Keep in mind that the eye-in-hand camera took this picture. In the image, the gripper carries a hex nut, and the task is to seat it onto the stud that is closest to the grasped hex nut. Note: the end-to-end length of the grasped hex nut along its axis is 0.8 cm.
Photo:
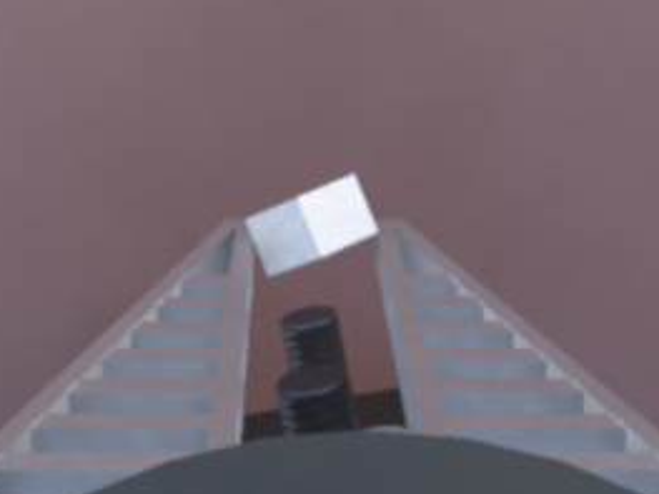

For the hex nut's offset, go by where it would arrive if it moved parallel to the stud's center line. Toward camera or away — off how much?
3.4 mm away from the camera.
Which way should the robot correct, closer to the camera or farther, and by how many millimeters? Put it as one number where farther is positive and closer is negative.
-3.4 mm
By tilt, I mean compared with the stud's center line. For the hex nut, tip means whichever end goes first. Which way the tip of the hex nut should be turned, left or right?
It should be turned to the left.
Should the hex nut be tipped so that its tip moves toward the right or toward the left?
Its tip should move toward the left.
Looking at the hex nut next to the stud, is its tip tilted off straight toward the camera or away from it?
Its tip is tilted off toward the camera.
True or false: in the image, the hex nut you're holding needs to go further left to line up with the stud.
True
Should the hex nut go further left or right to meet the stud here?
left
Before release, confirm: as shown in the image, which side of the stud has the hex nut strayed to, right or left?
Right
